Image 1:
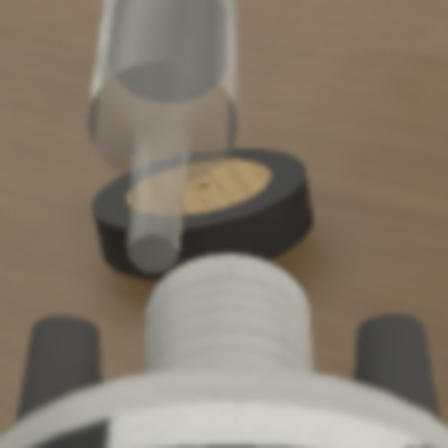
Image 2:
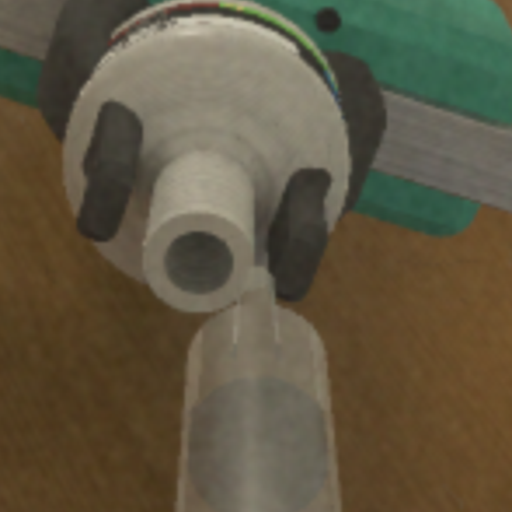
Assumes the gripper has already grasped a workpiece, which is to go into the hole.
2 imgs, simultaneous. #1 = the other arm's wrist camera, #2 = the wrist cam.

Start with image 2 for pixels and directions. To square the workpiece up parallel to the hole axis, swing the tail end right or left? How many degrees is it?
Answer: 0°
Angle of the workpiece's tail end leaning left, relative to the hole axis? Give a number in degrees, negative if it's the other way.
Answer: 0
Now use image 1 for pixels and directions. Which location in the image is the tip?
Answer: [153, 254]
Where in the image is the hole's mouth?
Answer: [228, 319]
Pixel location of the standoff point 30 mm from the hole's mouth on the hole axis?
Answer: [227, 153]
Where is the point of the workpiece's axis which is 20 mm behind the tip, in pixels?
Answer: [161, 142]
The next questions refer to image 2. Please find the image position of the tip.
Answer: [255, 282]
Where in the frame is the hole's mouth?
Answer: [198, 263]
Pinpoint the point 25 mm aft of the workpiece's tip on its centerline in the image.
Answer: [256, 371]
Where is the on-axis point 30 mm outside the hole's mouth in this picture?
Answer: [190, 371]
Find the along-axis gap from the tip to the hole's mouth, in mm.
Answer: 7
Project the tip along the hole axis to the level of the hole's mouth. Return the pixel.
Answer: [255, 260]
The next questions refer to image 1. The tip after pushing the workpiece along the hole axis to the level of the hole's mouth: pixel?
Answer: [150, 295]
